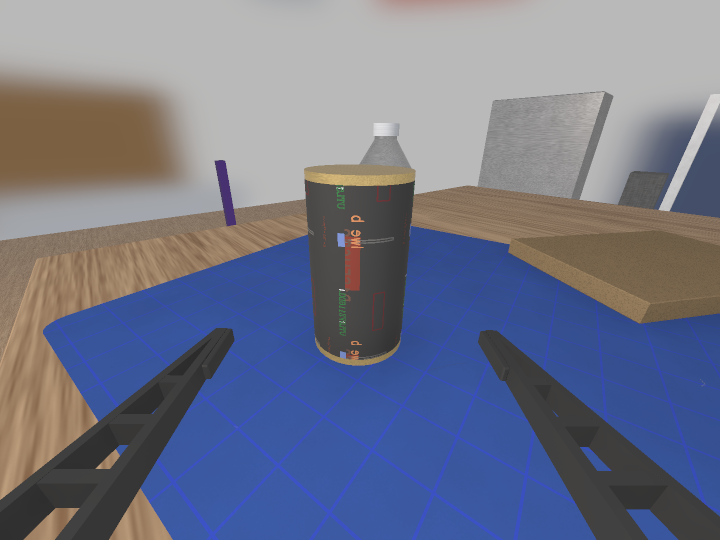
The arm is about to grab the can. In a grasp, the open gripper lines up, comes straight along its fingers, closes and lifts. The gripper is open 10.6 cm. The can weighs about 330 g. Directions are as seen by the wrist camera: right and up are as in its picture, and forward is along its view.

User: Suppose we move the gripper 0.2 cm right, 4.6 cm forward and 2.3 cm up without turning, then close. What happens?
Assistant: A finger catches its edge, and pushes it aside.
